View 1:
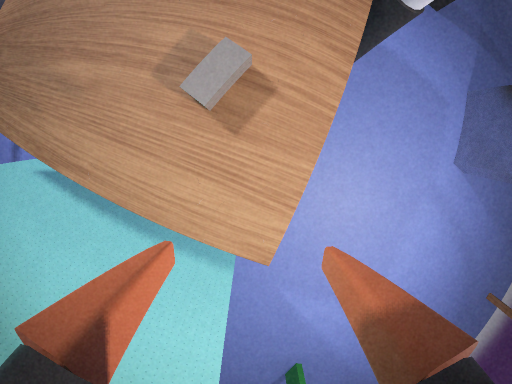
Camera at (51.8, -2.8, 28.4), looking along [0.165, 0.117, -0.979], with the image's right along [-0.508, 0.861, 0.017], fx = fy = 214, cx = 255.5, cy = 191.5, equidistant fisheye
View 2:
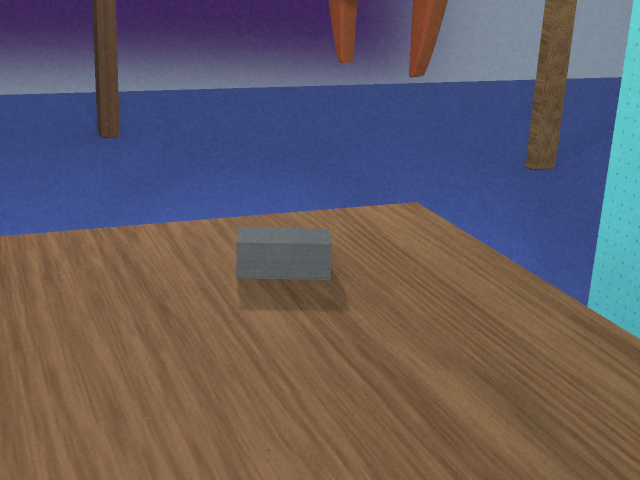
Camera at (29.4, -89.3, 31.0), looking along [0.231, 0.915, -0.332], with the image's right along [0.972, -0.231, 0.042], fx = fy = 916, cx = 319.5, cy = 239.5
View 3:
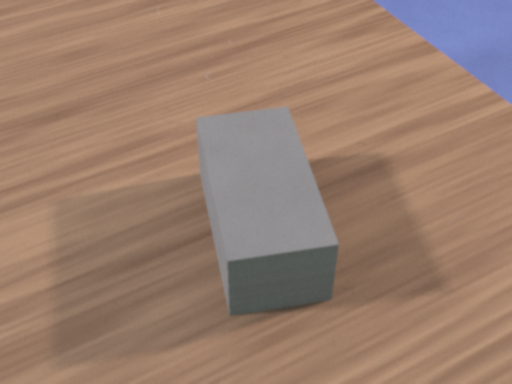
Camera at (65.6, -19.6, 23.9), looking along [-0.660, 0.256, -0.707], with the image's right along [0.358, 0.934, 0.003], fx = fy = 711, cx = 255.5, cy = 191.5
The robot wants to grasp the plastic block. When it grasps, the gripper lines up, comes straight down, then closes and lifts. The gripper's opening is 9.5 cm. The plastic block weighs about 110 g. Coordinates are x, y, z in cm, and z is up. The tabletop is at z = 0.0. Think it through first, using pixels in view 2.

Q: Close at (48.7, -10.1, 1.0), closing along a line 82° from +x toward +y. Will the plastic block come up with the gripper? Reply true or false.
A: Open fingertips: (307, 236) and (316, 271)
Their height above the table: 1.0 cm
Way in: clear.
The fingers overlap it by 2.4 cm from their tips.
Width at the pads: 4.5 cm
Once gripped, the pads press on it about 10° from head-on.
Weight: about 110 g
Center of mass: (283, 253), 2.9 cm horizontally from the middle of where it's gripped
The pads can hold that.
Answer: true
